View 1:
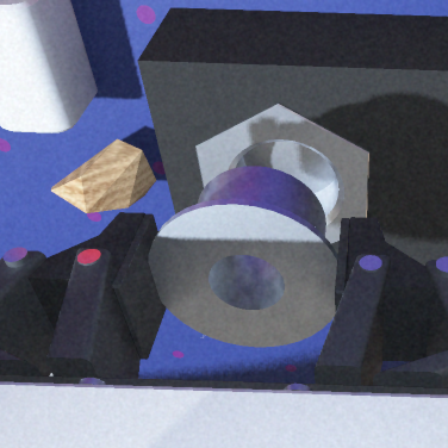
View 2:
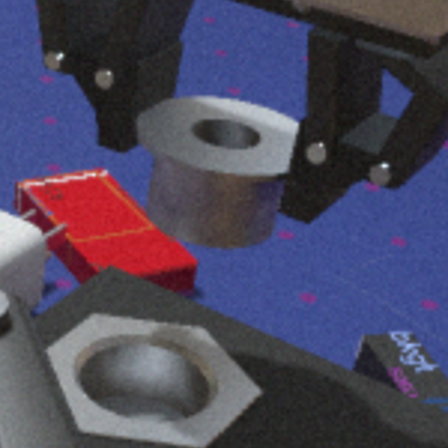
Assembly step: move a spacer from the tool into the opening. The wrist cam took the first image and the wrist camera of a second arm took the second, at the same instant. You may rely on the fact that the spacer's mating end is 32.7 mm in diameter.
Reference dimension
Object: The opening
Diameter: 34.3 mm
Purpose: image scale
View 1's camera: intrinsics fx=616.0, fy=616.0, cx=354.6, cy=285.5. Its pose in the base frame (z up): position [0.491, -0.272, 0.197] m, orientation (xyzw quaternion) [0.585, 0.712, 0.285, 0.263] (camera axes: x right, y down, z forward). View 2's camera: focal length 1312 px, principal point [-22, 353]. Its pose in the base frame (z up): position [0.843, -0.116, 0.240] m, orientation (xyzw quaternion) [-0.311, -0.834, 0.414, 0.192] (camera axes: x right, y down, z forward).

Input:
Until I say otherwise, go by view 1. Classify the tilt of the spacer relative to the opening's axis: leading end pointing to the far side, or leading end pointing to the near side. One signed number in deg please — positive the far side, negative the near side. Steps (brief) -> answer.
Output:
If it were straight, the spacer would be seen about 41° from end-on
It's seen about 39° from end-on
Its rear end leans 41 - 39 = 2° to the near side, so its leading end points to the far side
So: +2

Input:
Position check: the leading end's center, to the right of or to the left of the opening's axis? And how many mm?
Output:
Left, 4.7 mm

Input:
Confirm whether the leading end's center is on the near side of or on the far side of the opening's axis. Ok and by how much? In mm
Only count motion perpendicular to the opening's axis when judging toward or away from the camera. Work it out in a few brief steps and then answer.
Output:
View 1: leading end at [261, 221], opening at [285, 191]
View 2: leading end at [209, 216], opening at [145, 376]
Let g be the gap along the axis, d the offset away from view 1's camera, and s the offset to the right in view 1
s ≈ -4.7 mm
In view 1 it looks 8.6 mm out along the axis: 0.61 g + 0.79 d + 0.01 s = 8.6
In view 2 it looks 42.8 mm out along the axis: 0.81 g - 0.45 d - 0.38 s = 42.8
Solving: g = 39.7 mm, d = -19.7 mm
So: Near side, 19.7 mm

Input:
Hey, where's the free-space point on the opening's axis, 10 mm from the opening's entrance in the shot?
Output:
[281, 210]

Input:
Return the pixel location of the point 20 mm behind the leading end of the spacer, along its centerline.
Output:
[248, 274]

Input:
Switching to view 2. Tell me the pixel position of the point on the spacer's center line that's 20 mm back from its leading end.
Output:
[224, 144]

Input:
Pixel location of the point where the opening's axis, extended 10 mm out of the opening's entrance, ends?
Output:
[150, 345]

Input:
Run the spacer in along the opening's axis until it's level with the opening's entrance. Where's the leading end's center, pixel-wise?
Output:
[185, 343]

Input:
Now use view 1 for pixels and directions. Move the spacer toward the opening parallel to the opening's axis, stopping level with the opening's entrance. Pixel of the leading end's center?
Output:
[281, 136]
